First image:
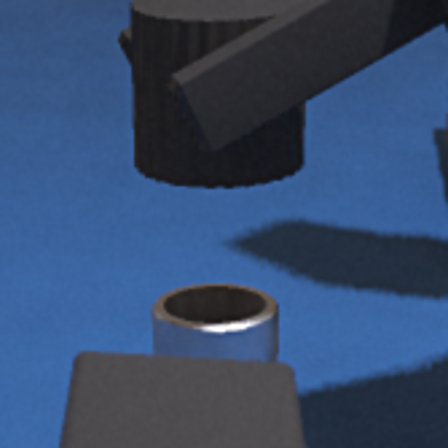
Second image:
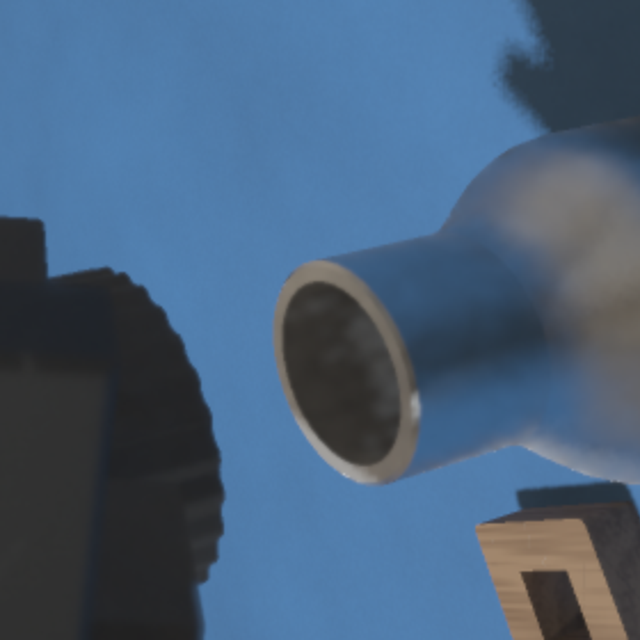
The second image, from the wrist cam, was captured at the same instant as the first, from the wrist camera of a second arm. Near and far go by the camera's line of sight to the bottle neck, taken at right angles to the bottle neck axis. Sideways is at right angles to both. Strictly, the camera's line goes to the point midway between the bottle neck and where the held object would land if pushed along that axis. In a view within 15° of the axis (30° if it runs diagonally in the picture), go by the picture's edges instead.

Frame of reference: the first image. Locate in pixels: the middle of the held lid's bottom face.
(219, 163)
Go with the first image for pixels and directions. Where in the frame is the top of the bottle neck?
(215, 304)
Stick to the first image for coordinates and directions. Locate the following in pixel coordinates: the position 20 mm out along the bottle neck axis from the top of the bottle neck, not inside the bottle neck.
(213, 198)
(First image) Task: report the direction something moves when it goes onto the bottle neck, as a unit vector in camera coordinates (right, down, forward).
[0.03, 0.93, 0.37]
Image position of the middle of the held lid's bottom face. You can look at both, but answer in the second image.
(133, 426)
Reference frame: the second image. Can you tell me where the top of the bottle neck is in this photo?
(337, 372)
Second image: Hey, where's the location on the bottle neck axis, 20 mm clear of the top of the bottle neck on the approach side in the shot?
(174, 415)
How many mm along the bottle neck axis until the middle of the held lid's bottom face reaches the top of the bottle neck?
25.8 mm
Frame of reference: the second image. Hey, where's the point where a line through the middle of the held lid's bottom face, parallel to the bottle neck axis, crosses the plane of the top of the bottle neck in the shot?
(350, 368)
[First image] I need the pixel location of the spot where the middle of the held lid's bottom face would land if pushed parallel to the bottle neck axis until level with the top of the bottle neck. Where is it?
(221, 300)
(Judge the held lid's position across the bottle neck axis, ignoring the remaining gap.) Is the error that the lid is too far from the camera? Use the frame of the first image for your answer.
Yes
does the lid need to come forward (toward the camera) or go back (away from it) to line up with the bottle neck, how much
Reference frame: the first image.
forward, 2.0 mm
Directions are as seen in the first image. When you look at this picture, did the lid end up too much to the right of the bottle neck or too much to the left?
right
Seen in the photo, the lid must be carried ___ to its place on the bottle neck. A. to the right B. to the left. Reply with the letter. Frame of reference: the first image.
B
